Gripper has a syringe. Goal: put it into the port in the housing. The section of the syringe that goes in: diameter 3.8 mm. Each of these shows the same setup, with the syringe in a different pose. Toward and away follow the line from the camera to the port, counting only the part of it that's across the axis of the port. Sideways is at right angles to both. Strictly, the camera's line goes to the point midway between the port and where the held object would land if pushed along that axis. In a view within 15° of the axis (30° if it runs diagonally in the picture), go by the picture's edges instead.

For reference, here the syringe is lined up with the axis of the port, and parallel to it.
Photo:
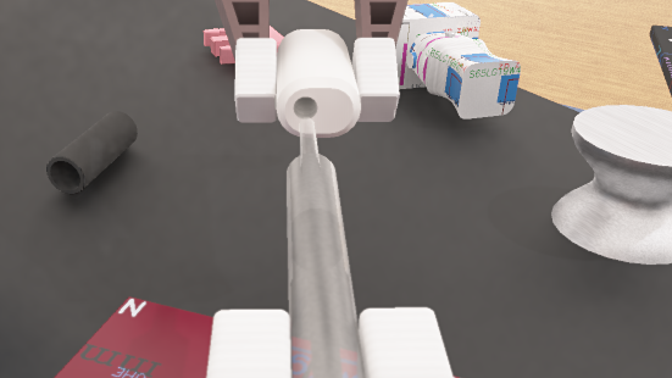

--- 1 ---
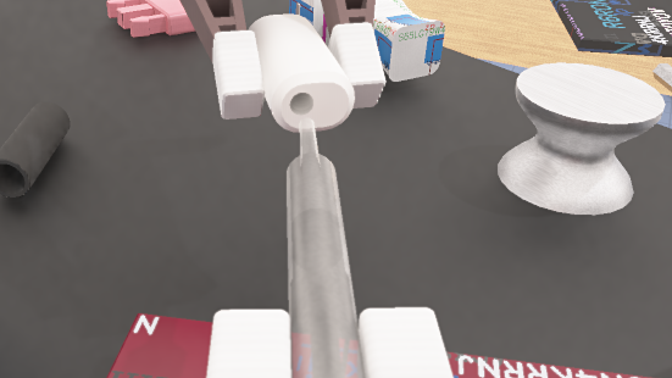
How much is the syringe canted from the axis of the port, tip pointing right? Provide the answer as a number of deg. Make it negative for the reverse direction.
8
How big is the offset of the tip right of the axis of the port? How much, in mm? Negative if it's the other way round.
-1
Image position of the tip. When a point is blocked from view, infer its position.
[306, 124]
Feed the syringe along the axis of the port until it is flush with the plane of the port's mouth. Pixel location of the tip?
[299, 109]
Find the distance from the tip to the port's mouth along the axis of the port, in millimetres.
7 mm

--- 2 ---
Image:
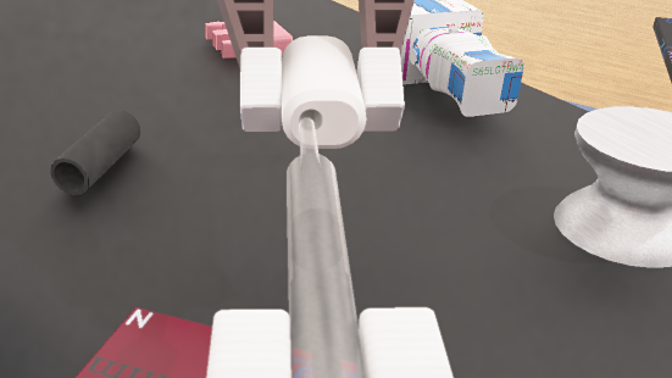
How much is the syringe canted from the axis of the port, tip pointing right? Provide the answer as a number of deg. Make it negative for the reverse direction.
0
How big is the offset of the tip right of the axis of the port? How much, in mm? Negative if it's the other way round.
-1
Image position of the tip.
[306, 124]
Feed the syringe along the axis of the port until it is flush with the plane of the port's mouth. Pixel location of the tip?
[305, 109]
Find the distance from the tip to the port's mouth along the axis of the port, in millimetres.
8 mm

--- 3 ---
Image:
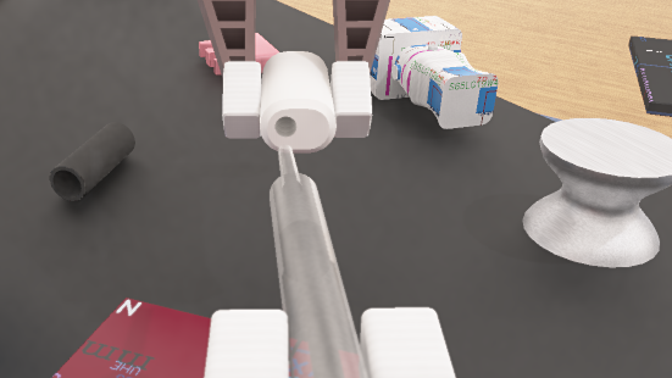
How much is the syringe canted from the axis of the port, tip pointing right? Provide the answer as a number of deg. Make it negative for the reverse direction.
-3
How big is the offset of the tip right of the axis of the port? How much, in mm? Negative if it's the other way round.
0
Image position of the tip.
[285, 151]
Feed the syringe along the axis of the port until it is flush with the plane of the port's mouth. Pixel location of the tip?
[284, 111]
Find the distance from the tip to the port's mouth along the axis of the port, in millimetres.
23 mm

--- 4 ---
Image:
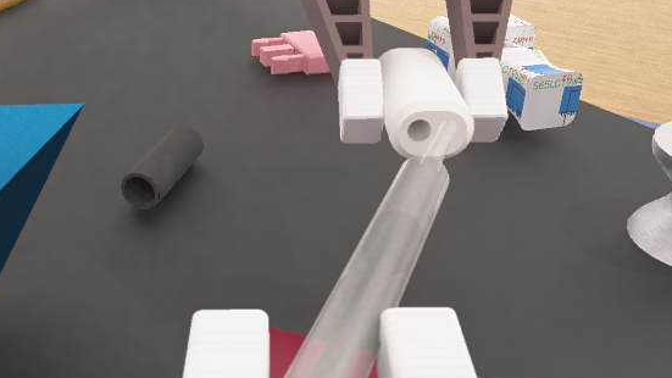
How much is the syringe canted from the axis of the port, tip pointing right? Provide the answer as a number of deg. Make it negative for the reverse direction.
20
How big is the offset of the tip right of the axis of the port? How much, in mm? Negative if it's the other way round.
6
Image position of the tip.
[449, 126]
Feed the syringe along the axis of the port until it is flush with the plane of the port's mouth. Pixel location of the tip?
[440, 107]
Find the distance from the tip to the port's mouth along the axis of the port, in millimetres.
10 mm

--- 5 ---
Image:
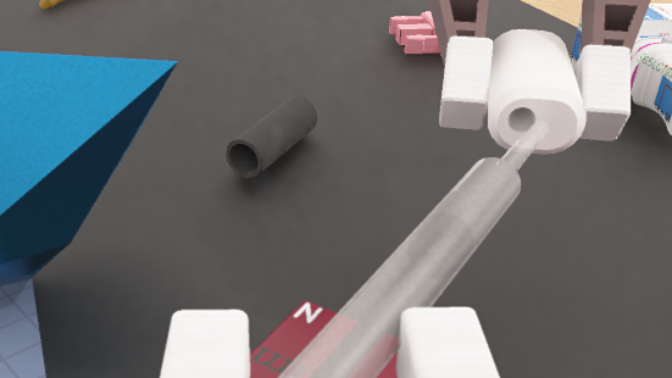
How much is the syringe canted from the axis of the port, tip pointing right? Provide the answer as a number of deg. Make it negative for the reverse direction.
21
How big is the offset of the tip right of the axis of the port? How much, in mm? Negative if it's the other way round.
3
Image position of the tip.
[540, 127]
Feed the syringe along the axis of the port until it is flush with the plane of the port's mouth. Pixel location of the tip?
[539, 121]
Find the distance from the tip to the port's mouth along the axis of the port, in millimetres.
3 mm
